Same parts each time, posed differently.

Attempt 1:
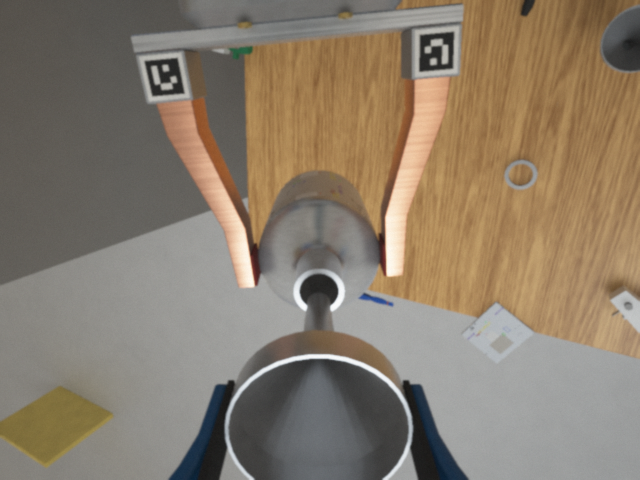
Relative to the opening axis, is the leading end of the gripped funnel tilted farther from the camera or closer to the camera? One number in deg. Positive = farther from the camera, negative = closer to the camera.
0.0
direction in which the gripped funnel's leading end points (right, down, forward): [0.00, -0.33, 0.94]

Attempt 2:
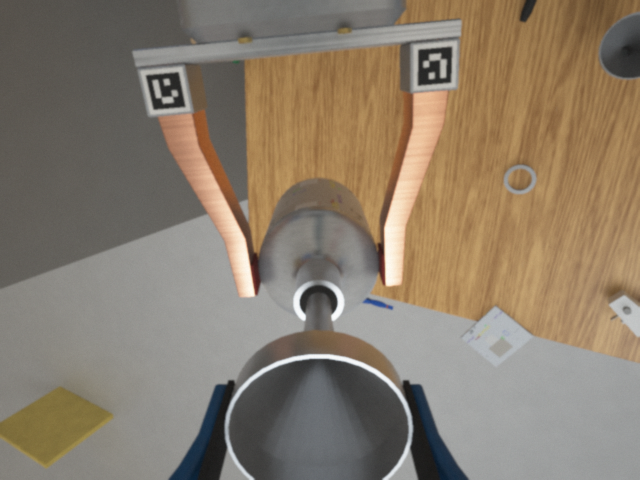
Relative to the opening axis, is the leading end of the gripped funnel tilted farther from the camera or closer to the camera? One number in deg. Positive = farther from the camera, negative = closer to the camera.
0.0
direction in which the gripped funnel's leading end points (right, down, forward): [0.00, -0.33, 0.94]

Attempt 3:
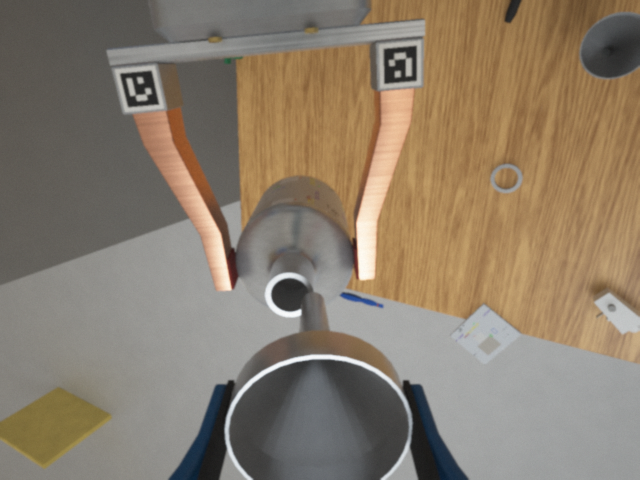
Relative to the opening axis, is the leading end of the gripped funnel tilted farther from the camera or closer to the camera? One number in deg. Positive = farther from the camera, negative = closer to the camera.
-0.2
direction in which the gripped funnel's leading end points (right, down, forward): [-0.04, -0.34, 0.94]

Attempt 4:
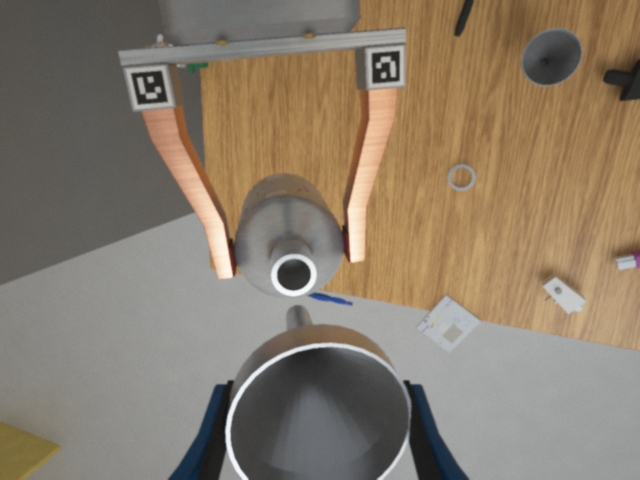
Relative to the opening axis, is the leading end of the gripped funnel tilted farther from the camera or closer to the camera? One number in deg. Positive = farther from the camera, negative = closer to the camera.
+3.8
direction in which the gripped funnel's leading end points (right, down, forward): [-0.14, -0.23, 0.96]

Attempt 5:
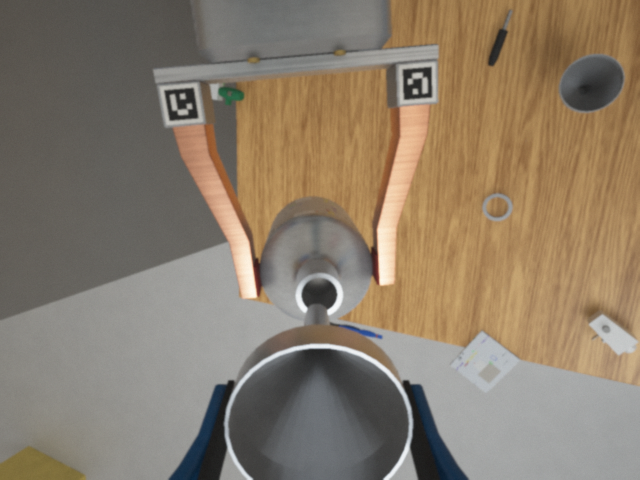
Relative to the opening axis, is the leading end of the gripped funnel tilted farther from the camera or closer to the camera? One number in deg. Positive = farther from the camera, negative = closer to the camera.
-0.9
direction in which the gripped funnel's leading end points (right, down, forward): [-0.01, -0.24, 0.97]

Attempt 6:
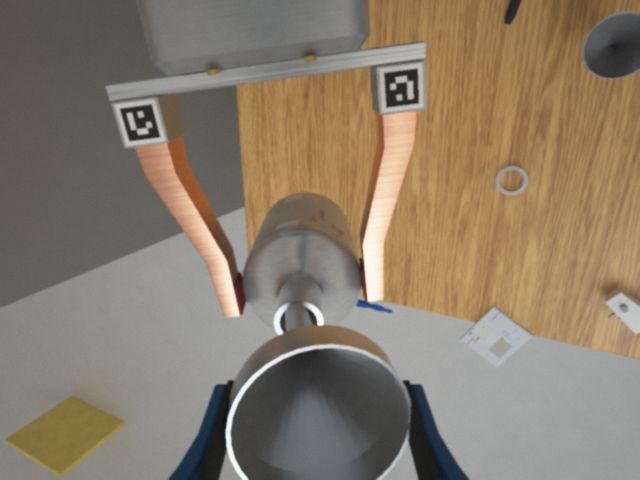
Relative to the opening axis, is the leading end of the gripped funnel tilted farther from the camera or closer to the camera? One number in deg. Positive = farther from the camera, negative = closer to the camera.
+5.8
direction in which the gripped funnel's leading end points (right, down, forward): [-0.14, -0.25, 0.96]

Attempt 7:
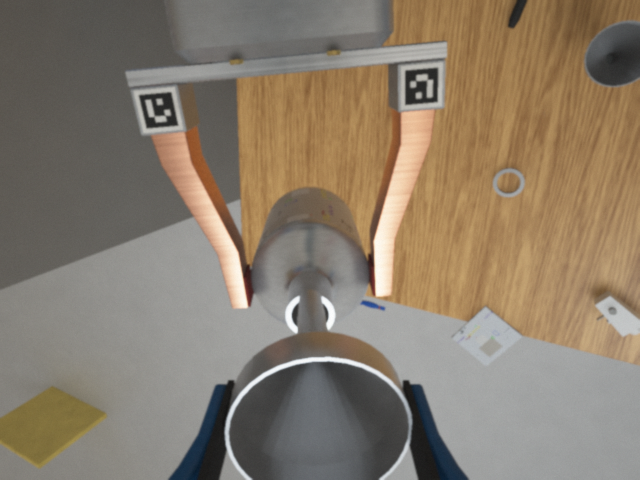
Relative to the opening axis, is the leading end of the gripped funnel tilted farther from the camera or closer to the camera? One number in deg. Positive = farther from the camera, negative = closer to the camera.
-1.0
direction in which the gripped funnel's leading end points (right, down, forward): [-0.05, -0.36, 0.93]

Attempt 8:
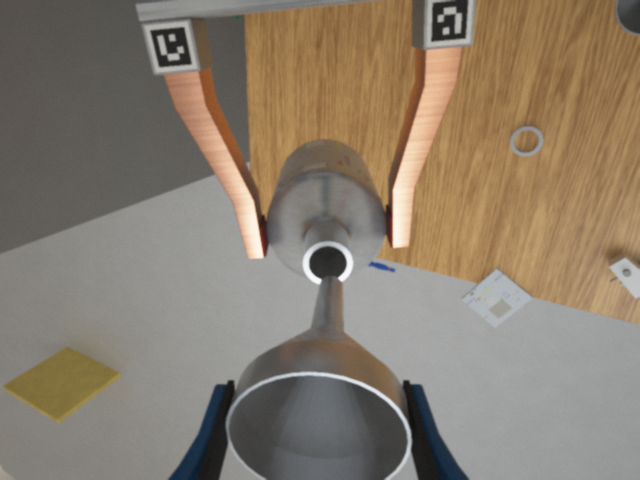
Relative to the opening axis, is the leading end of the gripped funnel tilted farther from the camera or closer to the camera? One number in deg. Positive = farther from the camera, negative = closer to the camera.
-3.4
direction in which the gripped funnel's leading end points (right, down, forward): [0.08, -0.47, 0.88]
